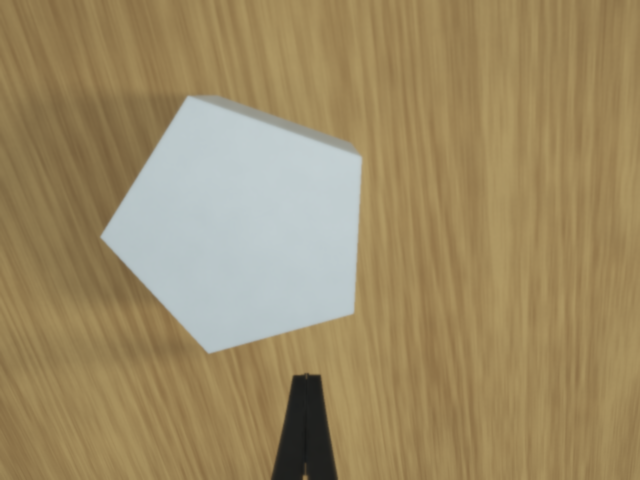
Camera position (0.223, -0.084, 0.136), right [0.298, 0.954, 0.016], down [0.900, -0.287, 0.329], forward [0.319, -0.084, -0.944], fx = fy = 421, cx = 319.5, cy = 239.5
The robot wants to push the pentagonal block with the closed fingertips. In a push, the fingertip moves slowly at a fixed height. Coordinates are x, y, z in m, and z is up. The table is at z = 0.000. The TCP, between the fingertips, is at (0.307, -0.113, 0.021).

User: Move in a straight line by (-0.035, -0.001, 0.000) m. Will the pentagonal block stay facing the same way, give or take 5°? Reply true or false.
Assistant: true

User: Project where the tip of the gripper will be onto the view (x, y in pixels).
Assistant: (269, 290)

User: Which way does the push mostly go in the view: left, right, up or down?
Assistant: up

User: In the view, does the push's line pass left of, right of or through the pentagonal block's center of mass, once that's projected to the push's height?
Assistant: Through it
